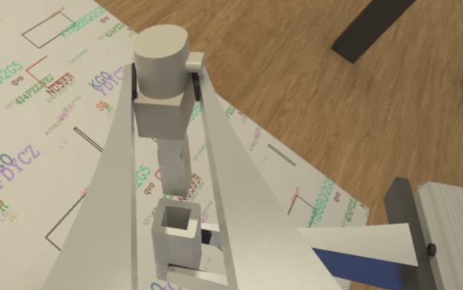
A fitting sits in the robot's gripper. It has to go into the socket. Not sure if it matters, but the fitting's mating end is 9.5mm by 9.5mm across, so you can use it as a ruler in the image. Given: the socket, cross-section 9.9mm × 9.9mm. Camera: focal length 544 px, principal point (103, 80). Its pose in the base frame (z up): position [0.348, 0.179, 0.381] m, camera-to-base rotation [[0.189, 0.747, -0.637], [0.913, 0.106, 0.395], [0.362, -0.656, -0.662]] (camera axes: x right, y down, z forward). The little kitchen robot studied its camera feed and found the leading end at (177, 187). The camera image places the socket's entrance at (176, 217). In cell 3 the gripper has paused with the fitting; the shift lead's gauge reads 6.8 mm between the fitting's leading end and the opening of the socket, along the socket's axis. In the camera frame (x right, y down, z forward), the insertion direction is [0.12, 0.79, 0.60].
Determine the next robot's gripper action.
Swing the fitting's rear end 2 degrees right and 3 degrees towards the camera, pivoting on its leading end. Move the fitting 1.3 mm left and 8.9 mm towards the camera. Then push it straight in.
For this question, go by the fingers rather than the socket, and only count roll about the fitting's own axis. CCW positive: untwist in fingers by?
+16°
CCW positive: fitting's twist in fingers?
-16°
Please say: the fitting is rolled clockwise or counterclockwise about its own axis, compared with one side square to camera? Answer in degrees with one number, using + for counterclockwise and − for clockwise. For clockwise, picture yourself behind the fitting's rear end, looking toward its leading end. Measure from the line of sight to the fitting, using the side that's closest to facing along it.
-17
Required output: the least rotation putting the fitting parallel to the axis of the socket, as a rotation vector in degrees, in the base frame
[-2, 3, 1]
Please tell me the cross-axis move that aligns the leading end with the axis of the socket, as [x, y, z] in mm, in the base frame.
[8.1, -3.8, 0.3]
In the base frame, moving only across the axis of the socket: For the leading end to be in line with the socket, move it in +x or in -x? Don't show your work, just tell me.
+x
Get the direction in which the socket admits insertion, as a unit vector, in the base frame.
[0.23, 0.43, -0.87]
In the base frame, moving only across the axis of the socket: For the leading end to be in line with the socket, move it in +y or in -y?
-y
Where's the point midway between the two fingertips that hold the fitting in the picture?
(163, 68)
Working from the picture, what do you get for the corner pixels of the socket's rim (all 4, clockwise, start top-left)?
(165, 205), (191, 209), (186, 229), (160, 225)
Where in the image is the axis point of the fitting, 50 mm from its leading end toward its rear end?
(165, 81)
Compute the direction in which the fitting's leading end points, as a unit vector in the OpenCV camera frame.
[0.16, 0.82, 0.55]
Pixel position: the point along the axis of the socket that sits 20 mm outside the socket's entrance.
(173, 181)
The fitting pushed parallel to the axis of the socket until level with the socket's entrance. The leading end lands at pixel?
(178, 198)
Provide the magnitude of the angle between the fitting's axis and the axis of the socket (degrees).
4 degrees
